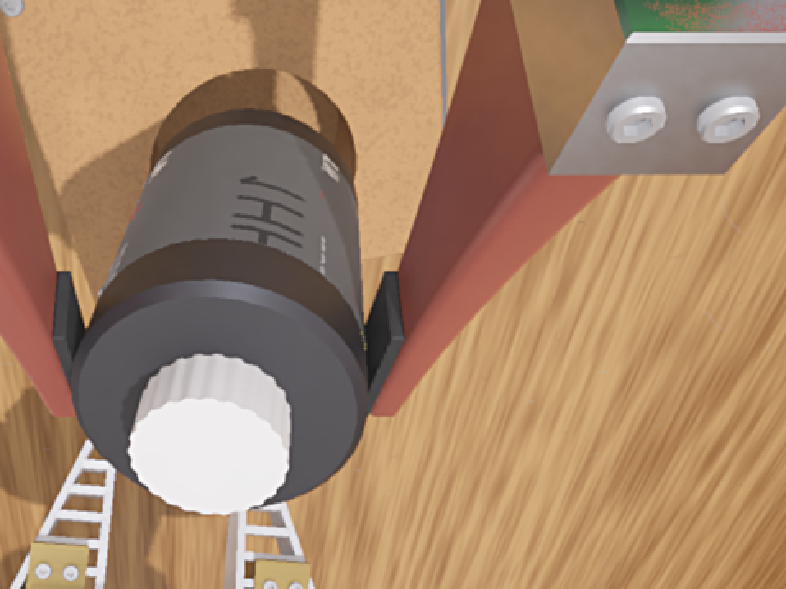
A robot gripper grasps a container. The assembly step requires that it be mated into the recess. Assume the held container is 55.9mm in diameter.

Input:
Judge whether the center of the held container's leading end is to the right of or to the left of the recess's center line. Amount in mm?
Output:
left, 2.1 mm
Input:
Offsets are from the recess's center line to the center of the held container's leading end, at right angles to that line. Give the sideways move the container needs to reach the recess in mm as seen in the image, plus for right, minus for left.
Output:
+2.1 mm
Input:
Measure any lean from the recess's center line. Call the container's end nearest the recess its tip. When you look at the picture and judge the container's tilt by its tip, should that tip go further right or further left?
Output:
The tip should go further left.
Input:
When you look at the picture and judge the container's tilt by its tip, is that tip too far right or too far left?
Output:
The tip is too far right.
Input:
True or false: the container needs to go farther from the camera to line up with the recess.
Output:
False
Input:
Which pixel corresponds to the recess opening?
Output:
(253, 173)
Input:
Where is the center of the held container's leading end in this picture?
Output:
(250, 210)
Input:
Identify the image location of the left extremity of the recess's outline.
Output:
(151, 189)
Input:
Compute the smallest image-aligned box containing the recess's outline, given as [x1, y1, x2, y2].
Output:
[150, 68, 356, 263]
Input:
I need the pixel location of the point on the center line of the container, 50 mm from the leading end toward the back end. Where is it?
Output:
(231, 317)
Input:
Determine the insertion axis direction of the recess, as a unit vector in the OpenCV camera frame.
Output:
[-0.01, -0.63, 0.78]
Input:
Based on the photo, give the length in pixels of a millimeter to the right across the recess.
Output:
3.6
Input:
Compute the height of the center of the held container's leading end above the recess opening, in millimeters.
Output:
17.9 mm
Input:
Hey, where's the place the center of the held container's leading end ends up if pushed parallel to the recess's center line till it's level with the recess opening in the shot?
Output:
(246, 181)
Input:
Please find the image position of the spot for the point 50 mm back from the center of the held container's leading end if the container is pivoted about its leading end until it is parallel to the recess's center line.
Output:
(263, 317)
